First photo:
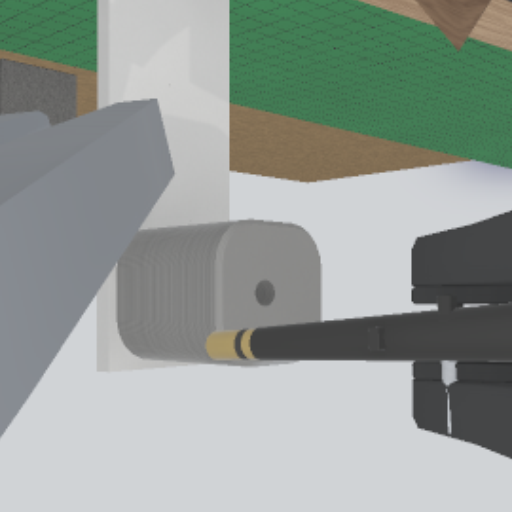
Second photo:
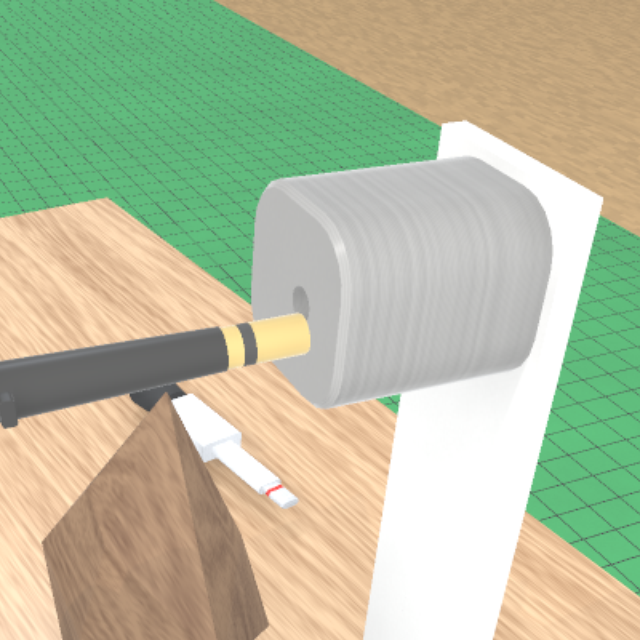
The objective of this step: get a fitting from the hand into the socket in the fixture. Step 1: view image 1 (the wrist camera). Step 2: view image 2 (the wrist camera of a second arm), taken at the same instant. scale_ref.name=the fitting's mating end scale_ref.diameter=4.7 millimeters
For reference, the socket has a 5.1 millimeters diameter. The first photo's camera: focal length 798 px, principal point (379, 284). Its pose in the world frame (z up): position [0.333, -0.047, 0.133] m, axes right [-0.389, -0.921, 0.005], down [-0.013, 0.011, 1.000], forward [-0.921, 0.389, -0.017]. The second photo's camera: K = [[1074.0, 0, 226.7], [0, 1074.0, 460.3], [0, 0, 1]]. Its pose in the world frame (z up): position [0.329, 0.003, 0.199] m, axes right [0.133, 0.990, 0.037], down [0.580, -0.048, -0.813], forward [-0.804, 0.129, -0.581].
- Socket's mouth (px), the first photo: (265, 293)
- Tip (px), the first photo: (216, 345)
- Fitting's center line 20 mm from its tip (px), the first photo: (312, 341)
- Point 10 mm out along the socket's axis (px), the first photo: (303, 292)
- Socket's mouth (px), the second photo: (300, 304)
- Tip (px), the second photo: (302, 333)
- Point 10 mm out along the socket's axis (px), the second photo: (233, 315)
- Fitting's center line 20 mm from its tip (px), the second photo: (131, 366)
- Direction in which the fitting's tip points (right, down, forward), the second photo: [0.95, -0.21, 0.25]
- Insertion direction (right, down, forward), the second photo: [0.92, -0.20, 0.34]
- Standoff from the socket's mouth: 11 mm
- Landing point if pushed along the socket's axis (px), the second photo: (387, 318)
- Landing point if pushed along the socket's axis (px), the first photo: (173, 343)
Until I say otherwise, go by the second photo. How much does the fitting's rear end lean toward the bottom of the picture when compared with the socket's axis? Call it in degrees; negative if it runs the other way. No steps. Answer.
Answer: 1
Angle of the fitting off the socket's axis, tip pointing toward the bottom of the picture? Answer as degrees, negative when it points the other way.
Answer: -1
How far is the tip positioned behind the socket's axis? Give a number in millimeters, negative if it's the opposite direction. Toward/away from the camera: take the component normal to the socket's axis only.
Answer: -23
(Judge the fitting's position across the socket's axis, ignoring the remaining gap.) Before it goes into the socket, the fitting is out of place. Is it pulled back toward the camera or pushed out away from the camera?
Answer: Pulled back
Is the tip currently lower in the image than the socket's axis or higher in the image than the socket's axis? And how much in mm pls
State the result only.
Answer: Lower, 4 mm
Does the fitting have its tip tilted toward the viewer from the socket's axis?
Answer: Yes
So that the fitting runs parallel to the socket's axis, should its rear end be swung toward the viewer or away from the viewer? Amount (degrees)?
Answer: Toward, 5 degrees
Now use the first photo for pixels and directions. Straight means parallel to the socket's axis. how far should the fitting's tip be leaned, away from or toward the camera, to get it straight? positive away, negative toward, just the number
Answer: +4°
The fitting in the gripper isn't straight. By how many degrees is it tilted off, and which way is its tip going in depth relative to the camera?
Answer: 4°, tip toward the camera
